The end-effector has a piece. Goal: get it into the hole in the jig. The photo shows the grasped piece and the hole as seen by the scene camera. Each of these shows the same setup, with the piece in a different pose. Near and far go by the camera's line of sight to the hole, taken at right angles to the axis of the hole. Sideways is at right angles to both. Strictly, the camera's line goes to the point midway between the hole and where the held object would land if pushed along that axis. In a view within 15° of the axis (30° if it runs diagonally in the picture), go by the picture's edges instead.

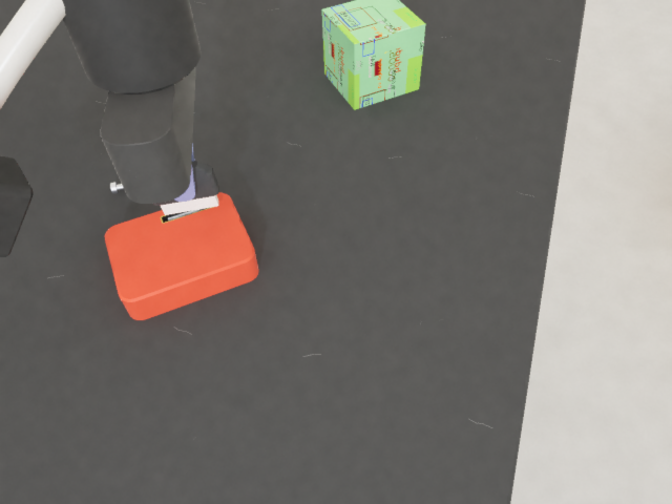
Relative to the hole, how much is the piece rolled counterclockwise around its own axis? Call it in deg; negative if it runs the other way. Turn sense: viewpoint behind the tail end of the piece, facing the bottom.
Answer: -16.8
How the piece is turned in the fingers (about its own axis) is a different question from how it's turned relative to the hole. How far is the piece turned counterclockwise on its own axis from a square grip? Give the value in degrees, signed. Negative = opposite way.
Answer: 0.1
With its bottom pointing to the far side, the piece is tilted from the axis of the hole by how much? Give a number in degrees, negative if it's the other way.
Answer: -4.1
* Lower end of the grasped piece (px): (192, 208)

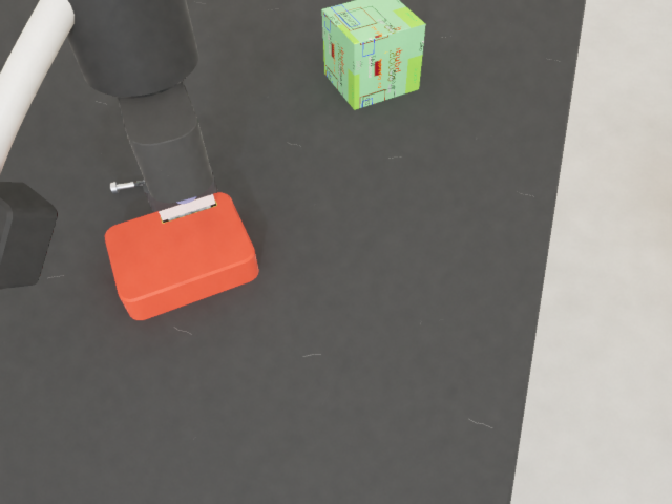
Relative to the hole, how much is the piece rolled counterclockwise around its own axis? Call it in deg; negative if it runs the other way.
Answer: 0.0
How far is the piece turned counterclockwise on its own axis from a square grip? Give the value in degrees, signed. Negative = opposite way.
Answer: 2.3
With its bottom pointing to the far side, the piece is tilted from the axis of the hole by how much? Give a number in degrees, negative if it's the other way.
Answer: 0.2
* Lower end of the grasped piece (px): (188, 209)

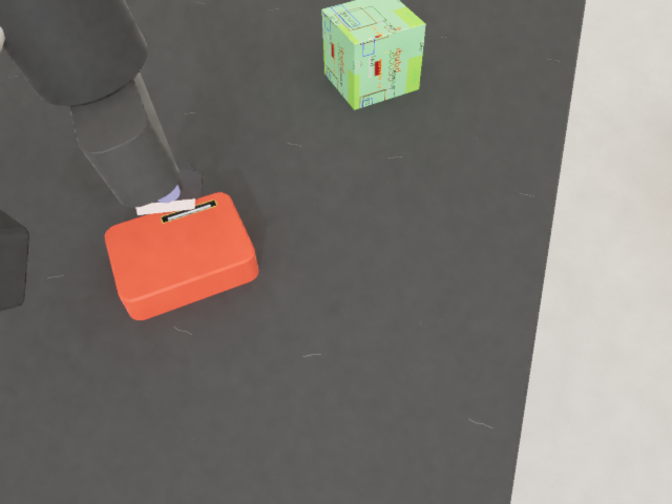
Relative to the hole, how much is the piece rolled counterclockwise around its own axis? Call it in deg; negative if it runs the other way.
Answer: 0.0
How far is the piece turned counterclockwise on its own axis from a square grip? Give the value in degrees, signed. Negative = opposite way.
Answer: 0.2
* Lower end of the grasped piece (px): (165, 209)

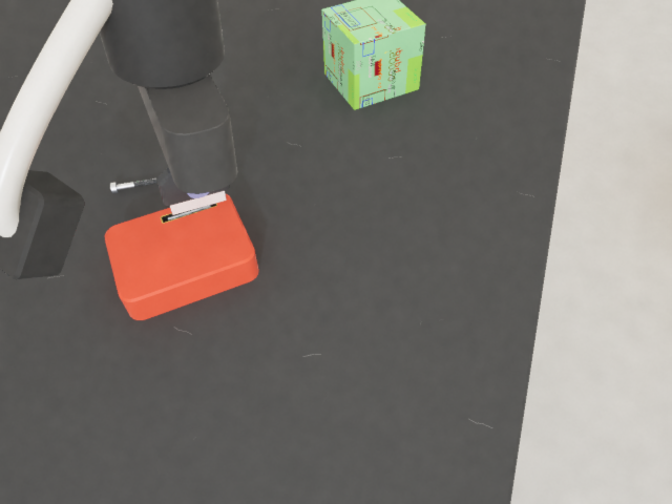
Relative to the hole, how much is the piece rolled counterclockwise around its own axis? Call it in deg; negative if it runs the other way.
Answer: 0.0
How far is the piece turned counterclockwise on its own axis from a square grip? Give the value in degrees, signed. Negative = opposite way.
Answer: 0.0
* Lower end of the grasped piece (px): (198, 205)

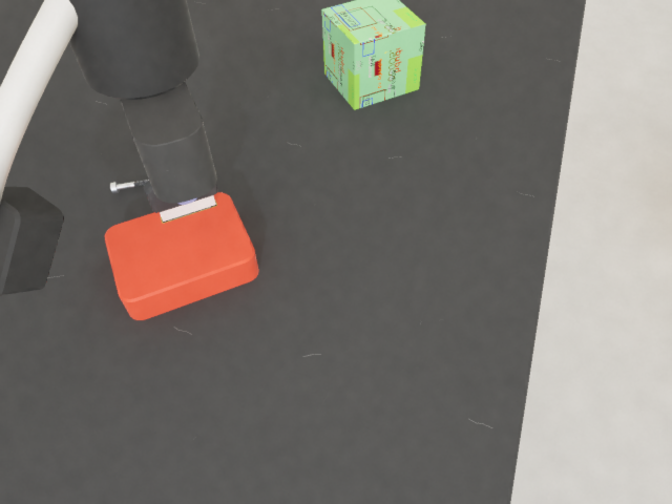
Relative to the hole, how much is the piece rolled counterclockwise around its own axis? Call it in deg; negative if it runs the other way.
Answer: 0.0
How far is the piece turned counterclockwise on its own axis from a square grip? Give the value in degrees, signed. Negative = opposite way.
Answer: 0.0
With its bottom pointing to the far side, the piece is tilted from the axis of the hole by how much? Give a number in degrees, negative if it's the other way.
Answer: 0.0
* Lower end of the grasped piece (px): (188, 210)
